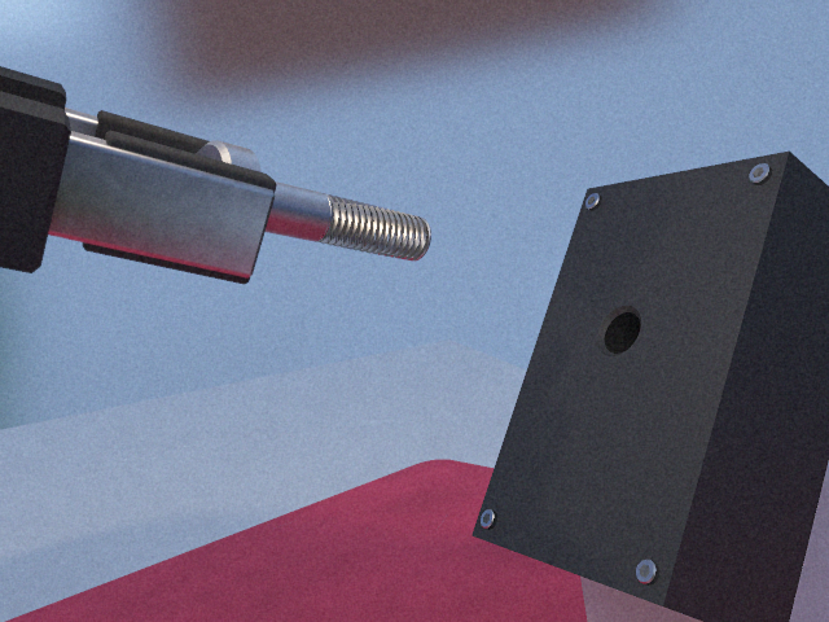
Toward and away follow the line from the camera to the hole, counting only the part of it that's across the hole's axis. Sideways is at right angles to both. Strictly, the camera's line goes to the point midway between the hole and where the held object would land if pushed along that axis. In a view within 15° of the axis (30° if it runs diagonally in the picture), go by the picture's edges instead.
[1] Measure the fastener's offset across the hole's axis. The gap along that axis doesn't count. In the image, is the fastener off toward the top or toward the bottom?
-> Bottom
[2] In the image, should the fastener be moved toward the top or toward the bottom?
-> Top
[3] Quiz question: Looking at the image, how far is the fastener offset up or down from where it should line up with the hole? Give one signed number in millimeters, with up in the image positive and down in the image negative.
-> -5.5 mm
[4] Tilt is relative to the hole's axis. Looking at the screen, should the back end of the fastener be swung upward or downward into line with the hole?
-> upward
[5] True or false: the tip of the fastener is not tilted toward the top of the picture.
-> False
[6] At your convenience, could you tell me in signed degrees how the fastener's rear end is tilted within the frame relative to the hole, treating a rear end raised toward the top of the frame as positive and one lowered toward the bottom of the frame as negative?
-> -13°
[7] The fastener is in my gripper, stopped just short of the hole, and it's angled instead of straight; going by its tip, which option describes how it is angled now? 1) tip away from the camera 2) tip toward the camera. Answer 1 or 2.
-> 1
